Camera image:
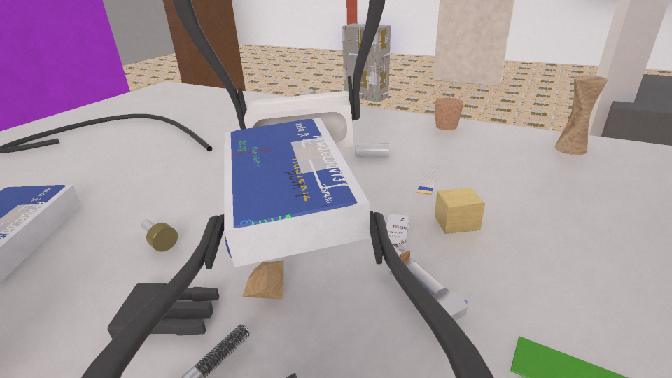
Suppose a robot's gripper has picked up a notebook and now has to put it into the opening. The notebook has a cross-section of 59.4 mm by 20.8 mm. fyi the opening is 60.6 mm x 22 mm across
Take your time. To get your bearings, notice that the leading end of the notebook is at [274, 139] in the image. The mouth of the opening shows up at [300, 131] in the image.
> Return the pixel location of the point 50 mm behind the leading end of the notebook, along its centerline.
[285, 178]
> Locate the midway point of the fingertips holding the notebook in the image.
[297, 216]
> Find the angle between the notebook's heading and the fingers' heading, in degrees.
10.9°
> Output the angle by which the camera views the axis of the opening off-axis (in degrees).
23.5°
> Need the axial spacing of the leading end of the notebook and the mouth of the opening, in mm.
10 mm
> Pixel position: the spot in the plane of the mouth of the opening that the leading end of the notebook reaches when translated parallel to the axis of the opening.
[276, 133]
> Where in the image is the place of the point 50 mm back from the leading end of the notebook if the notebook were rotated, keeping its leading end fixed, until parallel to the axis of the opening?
[266, 180]
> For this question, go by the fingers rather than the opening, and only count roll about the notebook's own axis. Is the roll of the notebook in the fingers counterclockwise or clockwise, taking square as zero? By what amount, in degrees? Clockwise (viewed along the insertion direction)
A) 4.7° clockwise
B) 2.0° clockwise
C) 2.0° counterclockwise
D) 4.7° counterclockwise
D
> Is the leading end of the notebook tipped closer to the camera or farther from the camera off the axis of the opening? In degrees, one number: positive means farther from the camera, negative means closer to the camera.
2.7
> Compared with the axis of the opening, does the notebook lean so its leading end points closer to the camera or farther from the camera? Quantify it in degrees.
farther, 2.7°
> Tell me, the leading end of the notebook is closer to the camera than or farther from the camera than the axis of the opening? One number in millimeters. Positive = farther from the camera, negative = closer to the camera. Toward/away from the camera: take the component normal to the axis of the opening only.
4
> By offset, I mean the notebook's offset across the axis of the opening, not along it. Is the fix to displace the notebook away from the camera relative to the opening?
No
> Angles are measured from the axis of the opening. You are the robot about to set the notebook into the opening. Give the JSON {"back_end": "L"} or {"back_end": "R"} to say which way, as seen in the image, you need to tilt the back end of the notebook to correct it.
{"back_end": "L"}
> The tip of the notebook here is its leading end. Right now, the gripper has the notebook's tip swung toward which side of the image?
Left
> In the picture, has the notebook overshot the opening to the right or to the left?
It has overshot to the left.
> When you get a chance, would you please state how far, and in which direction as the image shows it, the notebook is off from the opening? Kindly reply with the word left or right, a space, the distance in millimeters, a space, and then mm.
left 15 mm
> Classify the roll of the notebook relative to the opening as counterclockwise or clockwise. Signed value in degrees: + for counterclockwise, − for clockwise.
-1.2
